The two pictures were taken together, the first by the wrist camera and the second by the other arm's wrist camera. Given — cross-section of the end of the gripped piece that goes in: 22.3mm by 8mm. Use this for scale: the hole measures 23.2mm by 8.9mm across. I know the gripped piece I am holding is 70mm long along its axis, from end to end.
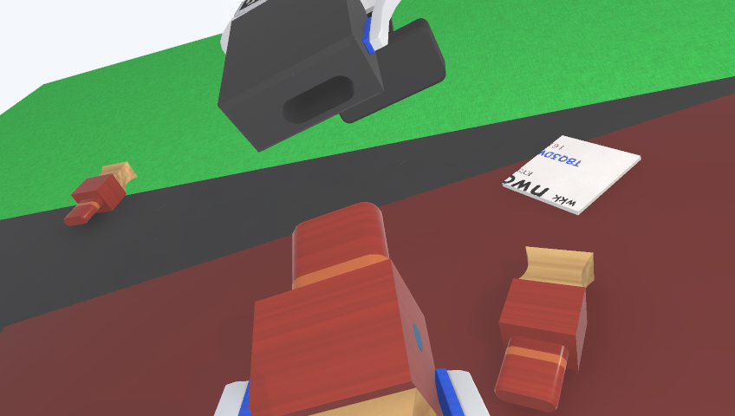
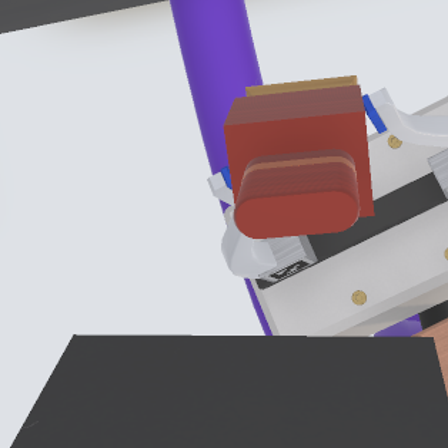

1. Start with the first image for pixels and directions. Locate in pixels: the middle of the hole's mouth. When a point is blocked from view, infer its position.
(317, 100)

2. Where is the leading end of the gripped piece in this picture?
(336, 222)

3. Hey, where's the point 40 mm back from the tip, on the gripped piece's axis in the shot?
(349, 381)

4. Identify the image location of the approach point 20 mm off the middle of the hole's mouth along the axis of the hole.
(320, 144)

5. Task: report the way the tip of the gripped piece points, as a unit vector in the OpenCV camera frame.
[-0.09, -0.72, 0.69]

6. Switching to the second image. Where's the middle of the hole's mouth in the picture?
(287, 385)

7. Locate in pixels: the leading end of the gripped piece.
(296, 215)

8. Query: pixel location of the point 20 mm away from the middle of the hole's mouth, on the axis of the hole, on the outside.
(293, 309)

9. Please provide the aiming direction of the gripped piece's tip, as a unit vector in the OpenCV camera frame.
[-0.06, 0.31, -0.95]

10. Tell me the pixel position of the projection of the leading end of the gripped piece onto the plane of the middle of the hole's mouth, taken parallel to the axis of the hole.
(284, 345)

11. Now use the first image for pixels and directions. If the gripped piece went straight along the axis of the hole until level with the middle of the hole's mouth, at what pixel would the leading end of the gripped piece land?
(327, 115)

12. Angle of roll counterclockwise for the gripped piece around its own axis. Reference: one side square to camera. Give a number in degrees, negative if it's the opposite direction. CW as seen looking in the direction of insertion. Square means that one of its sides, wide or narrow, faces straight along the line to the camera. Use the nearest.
20.4

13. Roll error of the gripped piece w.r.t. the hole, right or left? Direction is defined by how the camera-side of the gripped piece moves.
right

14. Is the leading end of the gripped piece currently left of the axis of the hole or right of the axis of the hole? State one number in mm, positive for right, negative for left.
2.3

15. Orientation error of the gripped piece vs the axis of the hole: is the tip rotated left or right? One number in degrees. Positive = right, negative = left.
0.3

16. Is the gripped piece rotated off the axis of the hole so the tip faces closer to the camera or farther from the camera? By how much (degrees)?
farther, 0.2°

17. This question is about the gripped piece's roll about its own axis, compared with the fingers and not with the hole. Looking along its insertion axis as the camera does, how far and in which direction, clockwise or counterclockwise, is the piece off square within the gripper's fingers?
It's 21.6° counterclockwise off square in the fingers.

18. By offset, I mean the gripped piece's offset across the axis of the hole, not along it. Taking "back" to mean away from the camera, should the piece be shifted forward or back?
forward
